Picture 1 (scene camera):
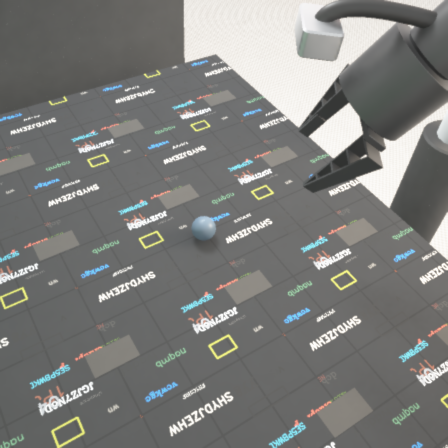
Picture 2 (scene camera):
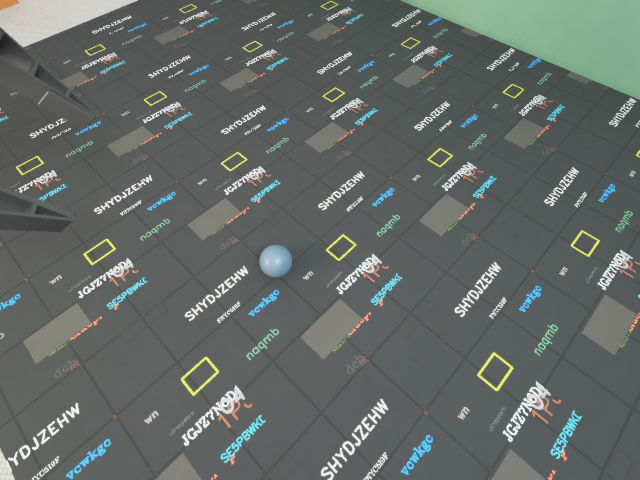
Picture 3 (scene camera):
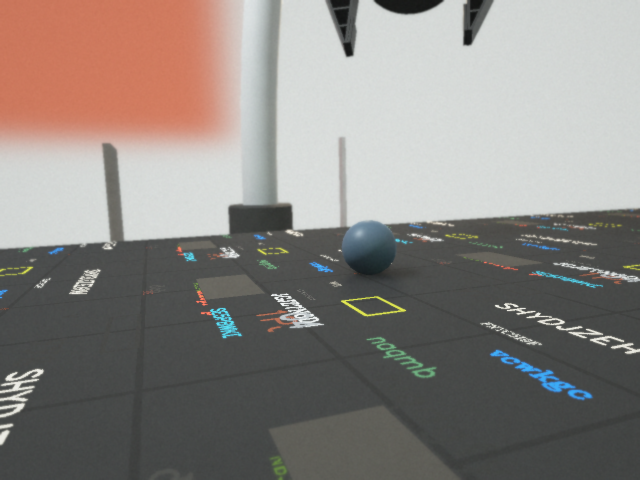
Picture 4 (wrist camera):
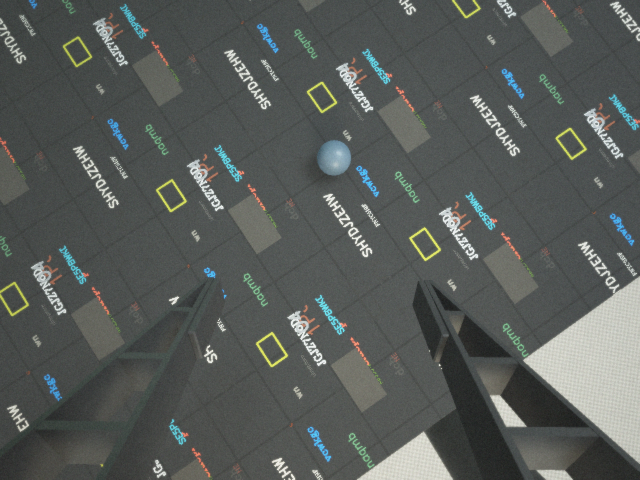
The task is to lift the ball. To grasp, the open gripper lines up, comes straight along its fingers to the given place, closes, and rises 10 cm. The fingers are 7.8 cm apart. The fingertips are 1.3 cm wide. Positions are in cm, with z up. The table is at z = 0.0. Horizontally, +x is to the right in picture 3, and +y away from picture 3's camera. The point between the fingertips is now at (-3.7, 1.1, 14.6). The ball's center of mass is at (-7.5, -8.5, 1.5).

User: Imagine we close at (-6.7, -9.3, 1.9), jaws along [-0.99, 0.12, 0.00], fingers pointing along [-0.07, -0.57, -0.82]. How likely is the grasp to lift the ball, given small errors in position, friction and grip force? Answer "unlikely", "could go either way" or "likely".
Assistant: likely
